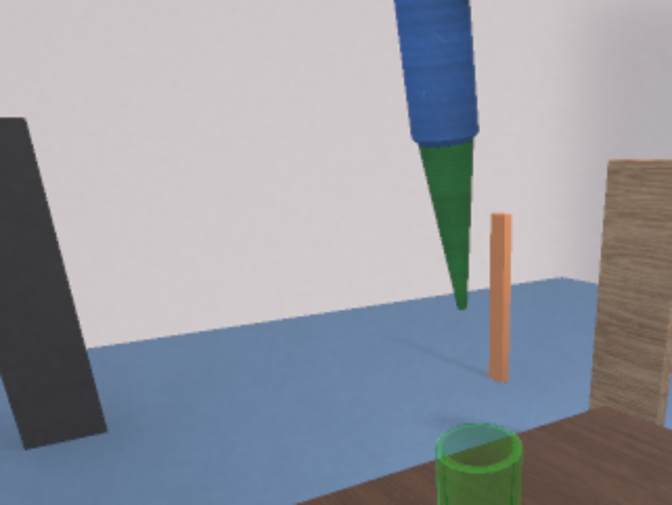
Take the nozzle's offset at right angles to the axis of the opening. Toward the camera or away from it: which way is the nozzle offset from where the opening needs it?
Away
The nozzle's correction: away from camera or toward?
Toward the camera.
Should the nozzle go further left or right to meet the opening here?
right
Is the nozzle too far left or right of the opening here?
left
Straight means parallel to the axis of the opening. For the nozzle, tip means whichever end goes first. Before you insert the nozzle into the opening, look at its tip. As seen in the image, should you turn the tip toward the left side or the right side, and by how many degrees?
The left side, 4 degrees
